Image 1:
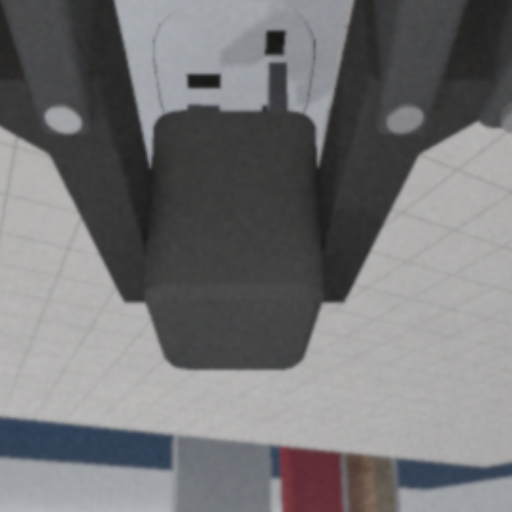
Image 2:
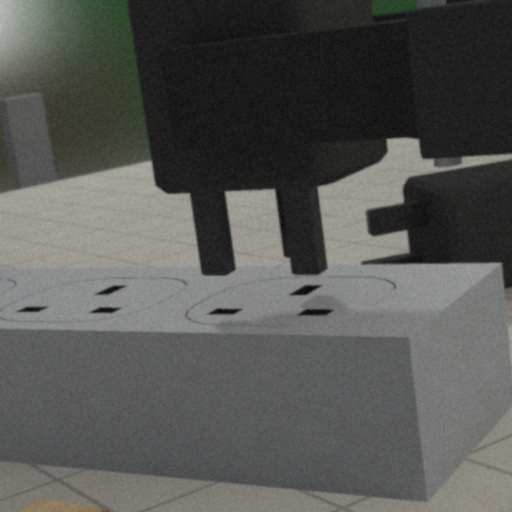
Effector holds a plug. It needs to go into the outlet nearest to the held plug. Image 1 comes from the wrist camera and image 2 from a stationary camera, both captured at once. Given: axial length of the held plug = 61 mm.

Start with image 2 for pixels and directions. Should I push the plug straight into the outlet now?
Yes. It's lined up and straight, so guide it straight in.
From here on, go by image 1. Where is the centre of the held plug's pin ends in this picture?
x=234, y=109
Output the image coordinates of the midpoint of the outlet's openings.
x=234, y=81
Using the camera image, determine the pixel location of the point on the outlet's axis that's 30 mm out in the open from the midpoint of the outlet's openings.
x=234, y=183
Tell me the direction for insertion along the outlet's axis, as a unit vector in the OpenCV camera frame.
[0.00, -0.96, 0.29]
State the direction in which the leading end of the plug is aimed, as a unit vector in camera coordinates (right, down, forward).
[0.00, -0.96, 0.29]
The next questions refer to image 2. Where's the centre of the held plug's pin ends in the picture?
x=284, y=262
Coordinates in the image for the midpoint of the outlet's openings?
x=290, y=299
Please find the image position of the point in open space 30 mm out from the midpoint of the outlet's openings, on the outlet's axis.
x=271, y=164
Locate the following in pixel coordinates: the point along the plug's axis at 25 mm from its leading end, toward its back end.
x=269, y=148
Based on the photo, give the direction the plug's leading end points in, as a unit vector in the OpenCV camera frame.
[0.14, 0.97, 0.21]
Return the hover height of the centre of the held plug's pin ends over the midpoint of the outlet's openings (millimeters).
8
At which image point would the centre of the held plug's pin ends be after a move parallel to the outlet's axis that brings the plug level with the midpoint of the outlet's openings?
x=289, y=299
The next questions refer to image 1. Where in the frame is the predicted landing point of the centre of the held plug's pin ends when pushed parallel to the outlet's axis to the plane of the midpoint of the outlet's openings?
x=234, y=81
